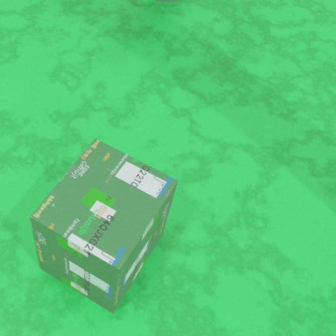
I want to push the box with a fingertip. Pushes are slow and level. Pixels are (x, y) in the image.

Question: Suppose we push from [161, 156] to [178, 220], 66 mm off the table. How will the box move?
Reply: It slides, and turns clockwise by about 30° (seen from above).
